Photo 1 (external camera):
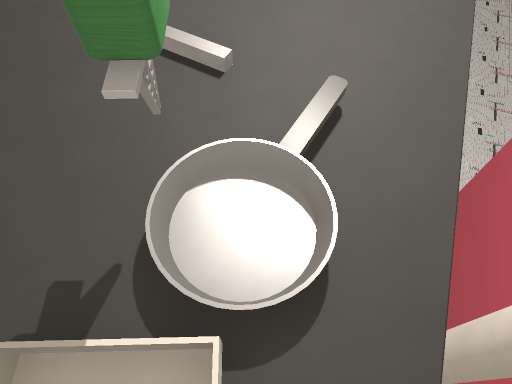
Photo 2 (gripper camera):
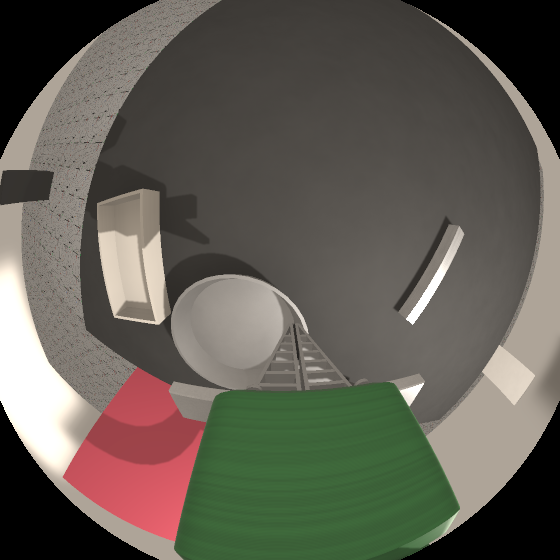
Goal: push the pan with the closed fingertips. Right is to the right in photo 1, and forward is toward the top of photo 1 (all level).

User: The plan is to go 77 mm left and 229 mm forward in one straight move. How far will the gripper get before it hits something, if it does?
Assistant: All the way
